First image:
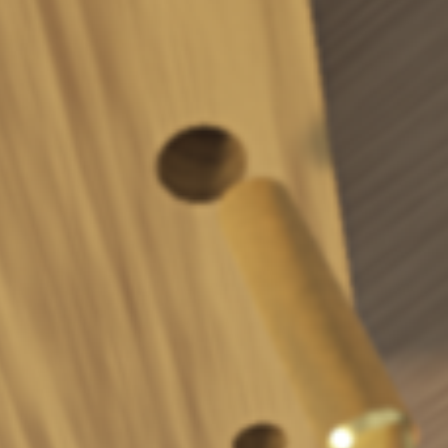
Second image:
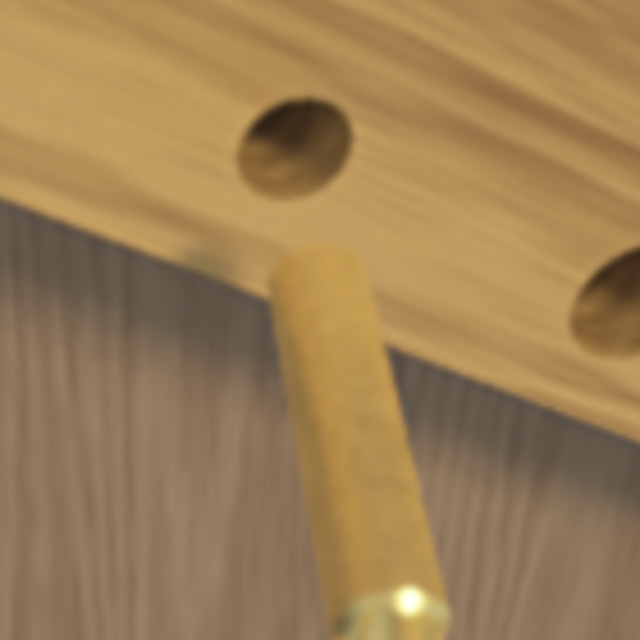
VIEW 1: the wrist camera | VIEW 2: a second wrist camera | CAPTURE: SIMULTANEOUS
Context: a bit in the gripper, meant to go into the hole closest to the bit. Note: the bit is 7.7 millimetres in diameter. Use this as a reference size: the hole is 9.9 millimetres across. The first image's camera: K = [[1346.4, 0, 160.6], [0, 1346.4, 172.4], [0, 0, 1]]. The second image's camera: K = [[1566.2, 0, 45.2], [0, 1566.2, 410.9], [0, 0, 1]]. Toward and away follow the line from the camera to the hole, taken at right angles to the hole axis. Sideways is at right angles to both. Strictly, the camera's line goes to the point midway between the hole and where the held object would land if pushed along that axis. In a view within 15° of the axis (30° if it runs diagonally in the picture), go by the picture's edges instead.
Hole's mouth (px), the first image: (201, 165)
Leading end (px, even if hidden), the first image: (252, 205)
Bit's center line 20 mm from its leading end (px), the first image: (317, 335)
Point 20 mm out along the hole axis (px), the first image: (222, 274)
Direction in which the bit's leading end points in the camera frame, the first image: [-0.22, -0.54, 0.81]
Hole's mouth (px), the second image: (295, 150)
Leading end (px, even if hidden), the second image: (315, 274)
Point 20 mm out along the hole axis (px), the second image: (370, 296)
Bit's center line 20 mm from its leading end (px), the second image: (355, 465)
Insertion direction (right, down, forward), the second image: [-0.16, -0.66, 0.74]
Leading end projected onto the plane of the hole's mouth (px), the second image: (277, 194)
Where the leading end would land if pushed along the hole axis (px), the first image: (239, 147)
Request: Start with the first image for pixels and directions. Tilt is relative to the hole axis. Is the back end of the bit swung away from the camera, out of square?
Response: Yes
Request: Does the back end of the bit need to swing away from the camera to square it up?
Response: No
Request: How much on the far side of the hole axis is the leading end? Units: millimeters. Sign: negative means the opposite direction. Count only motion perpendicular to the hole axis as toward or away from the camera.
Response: -1.1
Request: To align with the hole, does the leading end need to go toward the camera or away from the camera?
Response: Away
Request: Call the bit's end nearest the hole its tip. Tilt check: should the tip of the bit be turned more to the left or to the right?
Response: right
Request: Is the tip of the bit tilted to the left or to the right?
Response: The tip is tilted to the left.
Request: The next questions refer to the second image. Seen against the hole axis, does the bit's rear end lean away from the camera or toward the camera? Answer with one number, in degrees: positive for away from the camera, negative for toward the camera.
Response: +1
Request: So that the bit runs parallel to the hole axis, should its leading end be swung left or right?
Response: Left
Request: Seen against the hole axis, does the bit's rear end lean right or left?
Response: Left
